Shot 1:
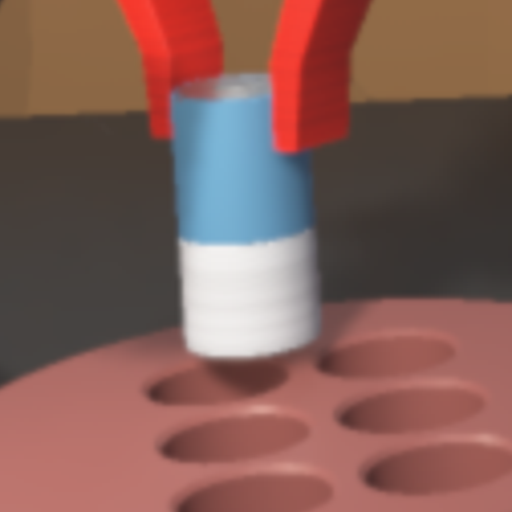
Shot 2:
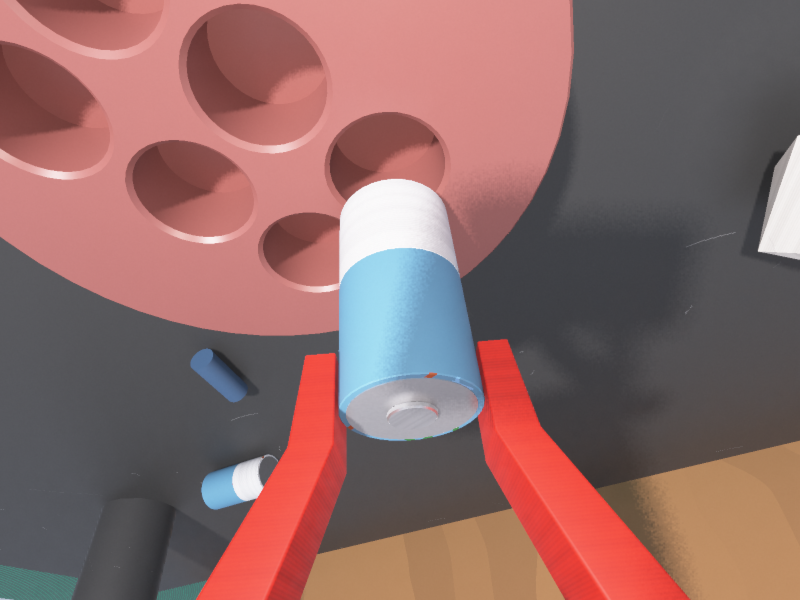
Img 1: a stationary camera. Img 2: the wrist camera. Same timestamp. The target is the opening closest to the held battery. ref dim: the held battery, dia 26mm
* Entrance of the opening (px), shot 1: [218, 379]
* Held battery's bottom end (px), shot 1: [254, 338]
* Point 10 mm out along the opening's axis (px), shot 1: [213, 329]
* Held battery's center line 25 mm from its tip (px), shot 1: [246, 213]
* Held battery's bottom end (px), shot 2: [393, 222]
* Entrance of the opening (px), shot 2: [388, 172]
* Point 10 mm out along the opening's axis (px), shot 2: [390, 198]
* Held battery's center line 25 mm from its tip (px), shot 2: [401, 302]
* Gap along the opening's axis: 4.5 mm
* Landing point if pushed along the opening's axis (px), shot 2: [392, 210]
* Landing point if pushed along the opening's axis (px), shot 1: [256, 360]
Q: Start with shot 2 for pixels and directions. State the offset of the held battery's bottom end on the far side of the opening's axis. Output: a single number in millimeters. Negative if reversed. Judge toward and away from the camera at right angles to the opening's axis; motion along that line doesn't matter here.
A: +11.2
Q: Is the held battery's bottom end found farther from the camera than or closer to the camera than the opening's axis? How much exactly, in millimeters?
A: 11.2 mm farther
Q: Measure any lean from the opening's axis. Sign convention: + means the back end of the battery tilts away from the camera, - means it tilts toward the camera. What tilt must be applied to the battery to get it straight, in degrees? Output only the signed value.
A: -2
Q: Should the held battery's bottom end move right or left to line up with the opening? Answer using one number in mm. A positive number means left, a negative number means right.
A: +0.3
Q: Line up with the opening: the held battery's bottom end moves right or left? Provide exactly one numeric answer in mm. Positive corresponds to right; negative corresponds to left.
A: -0.3
